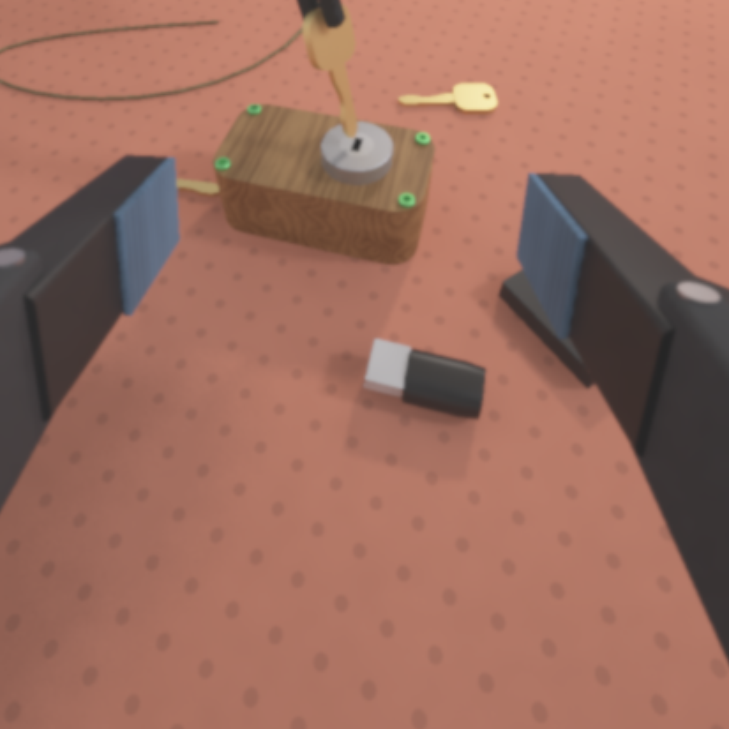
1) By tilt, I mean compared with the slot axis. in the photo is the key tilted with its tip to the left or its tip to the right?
right
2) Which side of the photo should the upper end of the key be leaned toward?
The right.
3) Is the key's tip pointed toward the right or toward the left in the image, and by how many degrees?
Toward the right, 11°
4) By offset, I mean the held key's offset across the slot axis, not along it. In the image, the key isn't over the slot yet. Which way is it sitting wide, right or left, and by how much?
Left, 2.0 mm
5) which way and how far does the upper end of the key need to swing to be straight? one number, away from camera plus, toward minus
-18°
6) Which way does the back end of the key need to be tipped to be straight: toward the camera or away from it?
The back end needs to be tipped toward the camera.
